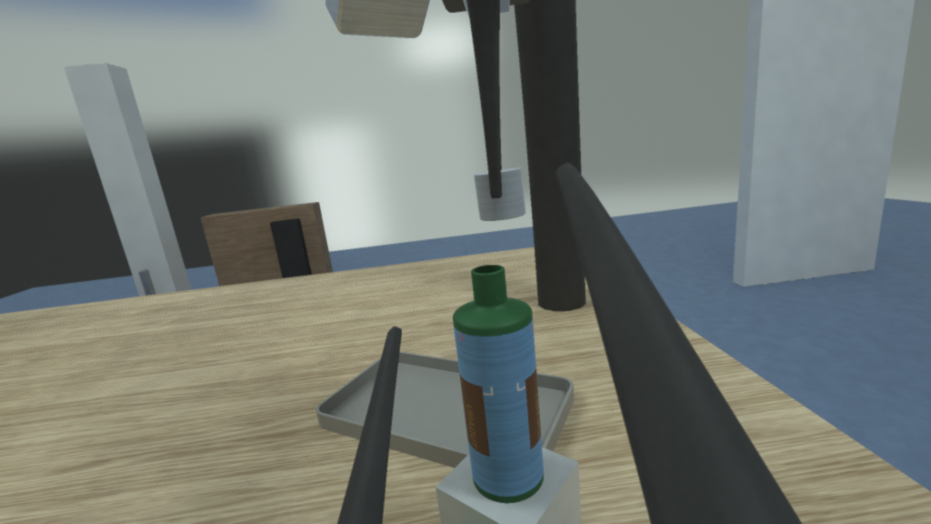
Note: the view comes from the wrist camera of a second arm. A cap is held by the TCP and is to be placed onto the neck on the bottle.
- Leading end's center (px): (502,216)
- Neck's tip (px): (487,269)
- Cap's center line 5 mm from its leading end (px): (501,204)
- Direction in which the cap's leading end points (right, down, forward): [0.15, 0.96, 0.25]
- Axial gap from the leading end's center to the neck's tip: 22.1 mm
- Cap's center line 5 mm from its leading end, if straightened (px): (501,204)
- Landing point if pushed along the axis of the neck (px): (507,265)

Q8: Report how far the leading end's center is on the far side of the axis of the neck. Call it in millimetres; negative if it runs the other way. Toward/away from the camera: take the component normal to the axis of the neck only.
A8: 2.5

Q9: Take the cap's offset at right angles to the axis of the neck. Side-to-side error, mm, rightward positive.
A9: 8.6 mm

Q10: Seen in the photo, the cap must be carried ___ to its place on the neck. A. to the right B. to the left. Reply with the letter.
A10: B
